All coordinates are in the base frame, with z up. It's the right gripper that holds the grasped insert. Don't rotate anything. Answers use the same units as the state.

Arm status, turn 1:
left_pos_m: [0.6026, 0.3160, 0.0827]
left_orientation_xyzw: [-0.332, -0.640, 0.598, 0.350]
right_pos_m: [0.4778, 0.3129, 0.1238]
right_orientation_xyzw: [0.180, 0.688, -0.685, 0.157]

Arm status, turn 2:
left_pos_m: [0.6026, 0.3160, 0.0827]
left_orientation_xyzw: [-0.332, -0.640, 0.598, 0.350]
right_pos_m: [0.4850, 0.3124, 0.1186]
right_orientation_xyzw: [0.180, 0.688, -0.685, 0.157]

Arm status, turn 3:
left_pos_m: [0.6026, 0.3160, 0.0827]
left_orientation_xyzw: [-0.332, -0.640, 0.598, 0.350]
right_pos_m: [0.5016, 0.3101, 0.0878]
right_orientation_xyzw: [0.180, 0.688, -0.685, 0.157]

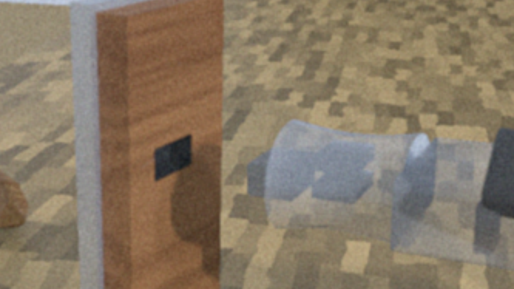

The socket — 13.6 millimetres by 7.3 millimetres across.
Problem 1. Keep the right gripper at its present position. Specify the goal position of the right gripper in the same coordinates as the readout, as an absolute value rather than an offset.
[0.5016, 0.3101, 0.0878]
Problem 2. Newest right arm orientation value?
[0.180, 0.688, -0.685, 0.157]
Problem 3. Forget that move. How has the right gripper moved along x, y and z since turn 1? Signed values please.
[0.0238, -0.0028, -0.0360]
